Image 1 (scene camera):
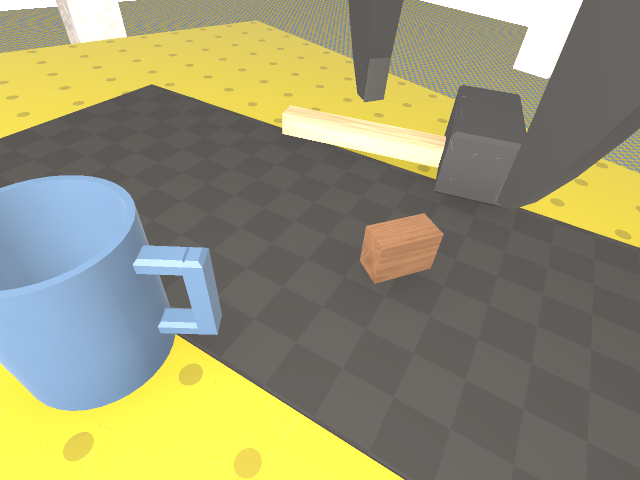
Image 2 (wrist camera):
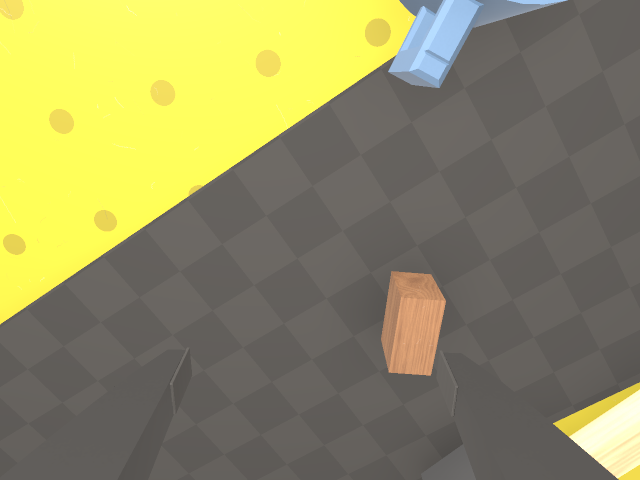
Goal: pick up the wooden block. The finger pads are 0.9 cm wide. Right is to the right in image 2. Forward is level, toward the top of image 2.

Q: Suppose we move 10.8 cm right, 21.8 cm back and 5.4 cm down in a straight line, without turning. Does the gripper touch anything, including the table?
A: No.
